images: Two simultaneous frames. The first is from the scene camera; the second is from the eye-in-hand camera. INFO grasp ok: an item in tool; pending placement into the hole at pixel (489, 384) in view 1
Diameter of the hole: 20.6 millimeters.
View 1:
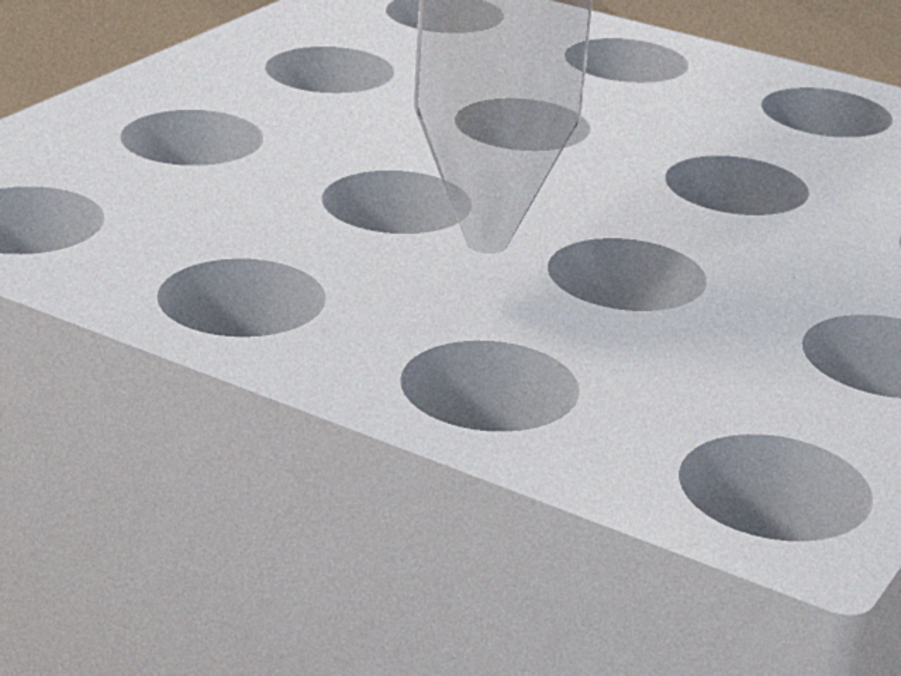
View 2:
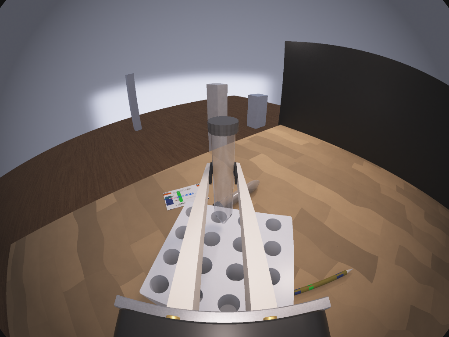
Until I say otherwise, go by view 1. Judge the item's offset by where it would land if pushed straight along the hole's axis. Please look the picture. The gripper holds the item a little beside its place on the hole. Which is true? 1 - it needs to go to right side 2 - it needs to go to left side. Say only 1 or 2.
1
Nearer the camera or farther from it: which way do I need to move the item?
Nearer the camera.
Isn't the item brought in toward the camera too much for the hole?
No
